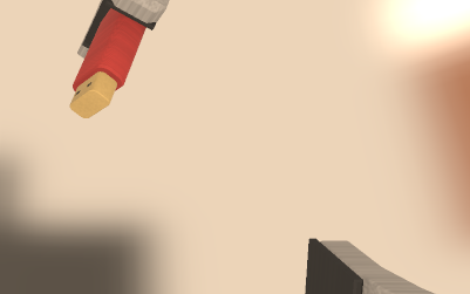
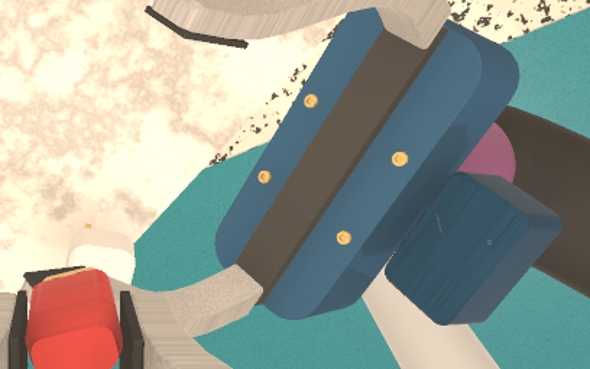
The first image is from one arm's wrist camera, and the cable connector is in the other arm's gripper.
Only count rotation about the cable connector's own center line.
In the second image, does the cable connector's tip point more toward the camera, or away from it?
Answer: Away
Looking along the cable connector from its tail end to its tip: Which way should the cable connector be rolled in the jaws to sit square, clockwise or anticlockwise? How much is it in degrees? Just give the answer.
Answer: 15° clockwise
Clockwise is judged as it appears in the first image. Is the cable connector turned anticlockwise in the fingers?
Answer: No
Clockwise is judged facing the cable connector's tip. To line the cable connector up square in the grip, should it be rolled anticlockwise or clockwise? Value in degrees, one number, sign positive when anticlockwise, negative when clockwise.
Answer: +15
